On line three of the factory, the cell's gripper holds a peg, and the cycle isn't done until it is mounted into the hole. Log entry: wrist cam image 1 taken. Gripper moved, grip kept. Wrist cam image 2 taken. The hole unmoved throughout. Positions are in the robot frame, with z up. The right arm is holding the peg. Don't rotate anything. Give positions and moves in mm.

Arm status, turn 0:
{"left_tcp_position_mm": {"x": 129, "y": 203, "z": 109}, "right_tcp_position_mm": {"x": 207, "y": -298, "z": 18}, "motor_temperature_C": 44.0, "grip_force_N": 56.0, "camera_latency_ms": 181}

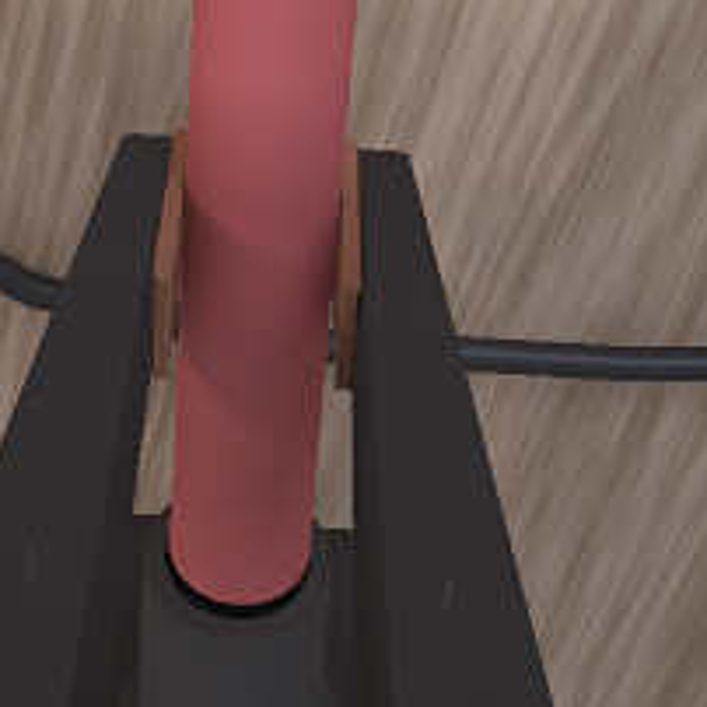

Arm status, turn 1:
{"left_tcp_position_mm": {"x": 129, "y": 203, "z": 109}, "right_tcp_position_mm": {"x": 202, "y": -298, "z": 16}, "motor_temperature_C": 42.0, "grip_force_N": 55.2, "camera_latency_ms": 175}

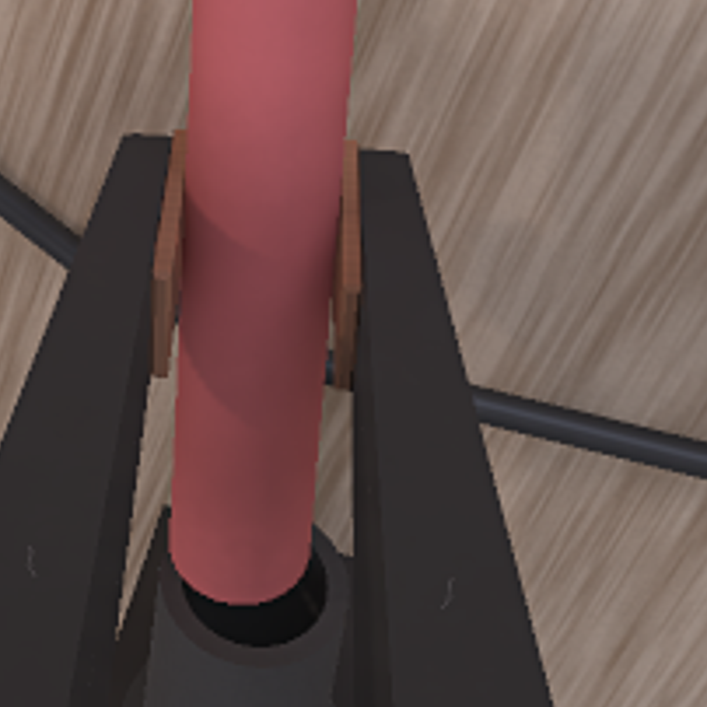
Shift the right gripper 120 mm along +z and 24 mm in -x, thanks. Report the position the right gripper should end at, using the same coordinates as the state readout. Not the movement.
{"x": 178, "y": -298, "z": 136}
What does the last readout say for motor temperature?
42.0 C
